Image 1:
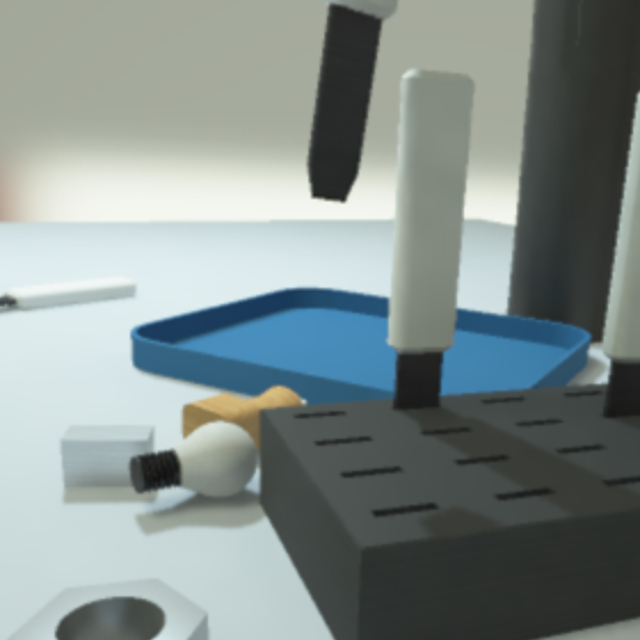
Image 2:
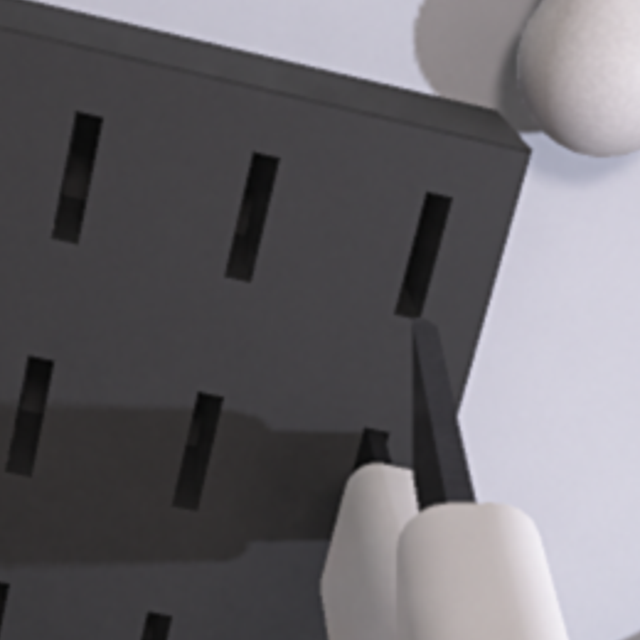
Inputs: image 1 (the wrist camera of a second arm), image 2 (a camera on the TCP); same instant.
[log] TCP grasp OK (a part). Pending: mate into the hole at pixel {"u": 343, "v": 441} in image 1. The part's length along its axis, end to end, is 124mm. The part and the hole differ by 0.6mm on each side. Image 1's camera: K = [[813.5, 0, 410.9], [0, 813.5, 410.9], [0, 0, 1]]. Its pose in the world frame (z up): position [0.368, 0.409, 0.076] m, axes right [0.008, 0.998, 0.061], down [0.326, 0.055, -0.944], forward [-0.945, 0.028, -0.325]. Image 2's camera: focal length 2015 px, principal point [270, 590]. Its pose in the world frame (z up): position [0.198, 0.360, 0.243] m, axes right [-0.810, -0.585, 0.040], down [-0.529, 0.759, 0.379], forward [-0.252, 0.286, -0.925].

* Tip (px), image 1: [328, 200]
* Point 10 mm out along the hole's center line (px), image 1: [345, 406]
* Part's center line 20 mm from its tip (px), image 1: [340, 121]
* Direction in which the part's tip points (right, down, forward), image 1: [-0.18, 0.95, 0.27]
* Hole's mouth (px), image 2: [251, 218]
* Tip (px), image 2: [417, 367]
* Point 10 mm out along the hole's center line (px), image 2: [254, 235]
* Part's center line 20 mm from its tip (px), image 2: [435, 458]
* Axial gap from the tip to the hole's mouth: 62.1 mm
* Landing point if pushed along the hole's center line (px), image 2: [364, 228]
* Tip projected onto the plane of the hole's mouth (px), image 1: [322, 424]
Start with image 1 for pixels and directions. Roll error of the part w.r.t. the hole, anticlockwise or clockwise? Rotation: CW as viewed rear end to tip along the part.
Anticlockwise
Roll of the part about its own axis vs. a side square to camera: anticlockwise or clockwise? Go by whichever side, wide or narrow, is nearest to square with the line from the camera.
Anticlockwise
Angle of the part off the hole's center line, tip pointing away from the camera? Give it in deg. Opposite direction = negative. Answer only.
-2
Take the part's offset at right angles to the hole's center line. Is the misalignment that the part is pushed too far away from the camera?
Yes
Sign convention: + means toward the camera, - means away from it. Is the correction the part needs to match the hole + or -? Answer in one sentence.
The correction is +.
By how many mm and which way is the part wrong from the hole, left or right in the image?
6.1 mm left
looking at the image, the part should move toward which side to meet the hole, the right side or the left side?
the right side
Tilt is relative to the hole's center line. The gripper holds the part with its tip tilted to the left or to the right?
The tip is tilted to the left.
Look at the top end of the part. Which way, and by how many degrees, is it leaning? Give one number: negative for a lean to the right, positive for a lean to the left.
-7°
